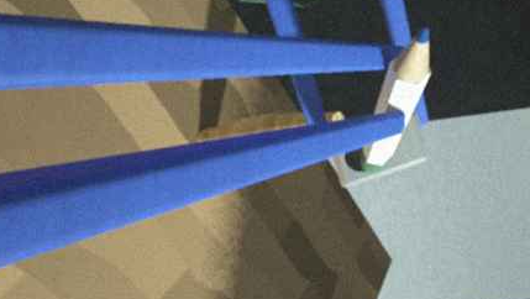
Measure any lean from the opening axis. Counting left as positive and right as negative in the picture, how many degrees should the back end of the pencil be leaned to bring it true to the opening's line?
3.0°
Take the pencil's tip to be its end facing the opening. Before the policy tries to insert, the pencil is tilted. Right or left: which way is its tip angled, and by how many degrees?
Left, 3.0 degrees
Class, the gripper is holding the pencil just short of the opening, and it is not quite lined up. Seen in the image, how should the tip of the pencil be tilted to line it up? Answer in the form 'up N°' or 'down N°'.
up 26.9°
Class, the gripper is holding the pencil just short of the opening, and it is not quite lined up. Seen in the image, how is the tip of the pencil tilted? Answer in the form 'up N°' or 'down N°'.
down 26.9°
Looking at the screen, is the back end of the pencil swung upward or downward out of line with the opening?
upward
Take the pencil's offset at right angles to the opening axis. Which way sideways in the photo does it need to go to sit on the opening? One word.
left
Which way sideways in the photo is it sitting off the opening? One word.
right
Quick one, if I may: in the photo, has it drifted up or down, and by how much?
Down, 2 mm
